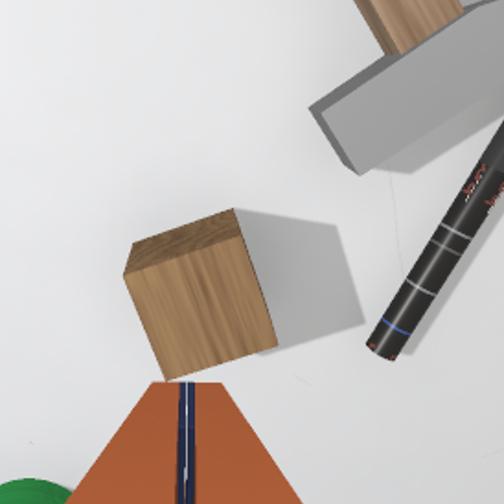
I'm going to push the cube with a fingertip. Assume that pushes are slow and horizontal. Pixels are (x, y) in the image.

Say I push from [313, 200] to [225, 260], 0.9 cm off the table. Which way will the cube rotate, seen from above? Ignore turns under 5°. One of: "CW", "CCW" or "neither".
neither

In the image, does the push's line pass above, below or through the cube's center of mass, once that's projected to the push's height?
Through it

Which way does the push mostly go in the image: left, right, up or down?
left
